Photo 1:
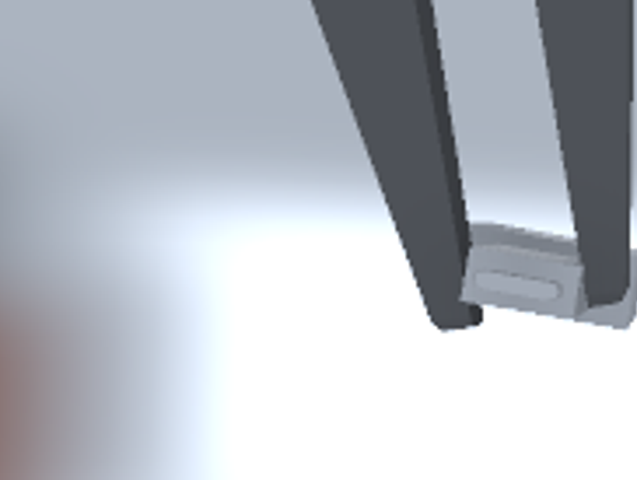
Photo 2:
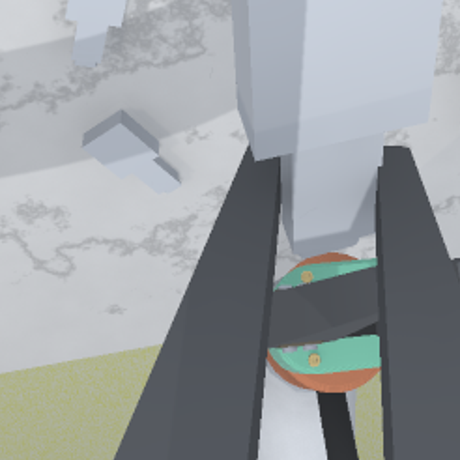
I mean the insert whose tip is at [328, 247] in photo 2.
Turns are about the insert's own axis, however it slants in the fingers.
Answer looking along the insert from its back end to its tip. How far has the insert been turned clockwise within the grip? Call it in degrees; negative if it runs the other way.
-20

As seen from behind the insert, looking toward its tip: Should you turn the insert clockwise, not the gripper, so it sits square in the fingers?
Yes
